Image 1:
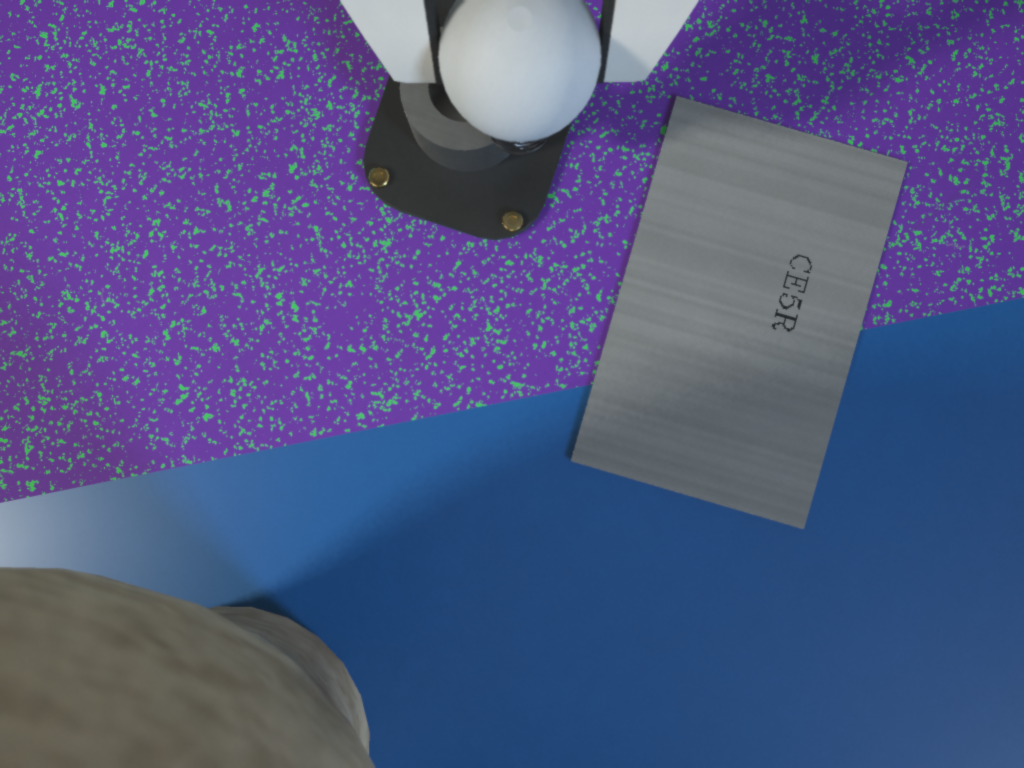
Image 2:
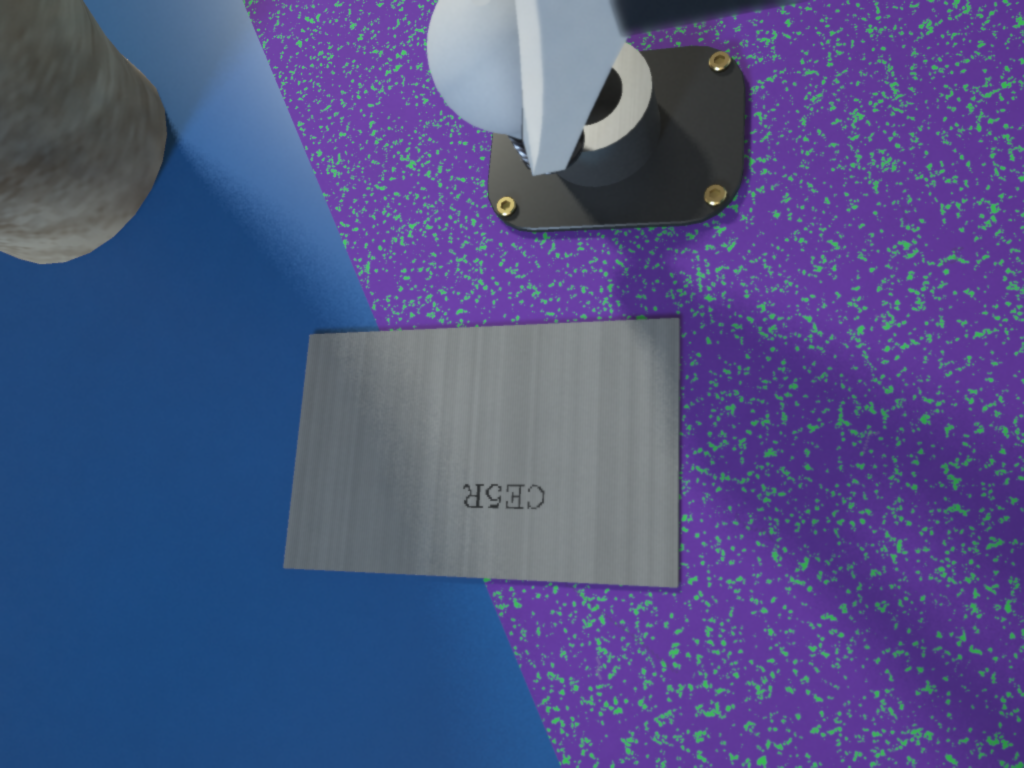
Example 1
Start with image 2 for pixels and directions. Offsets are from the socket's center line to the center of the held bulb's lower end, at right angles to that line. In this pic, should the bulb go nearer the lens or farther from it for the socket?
Farther
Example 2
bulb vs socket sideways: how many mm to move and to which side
10 mm, right
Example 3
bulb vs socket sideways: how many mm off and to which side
10 mm, left
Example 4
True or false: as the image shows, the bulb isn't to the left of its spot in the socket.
False
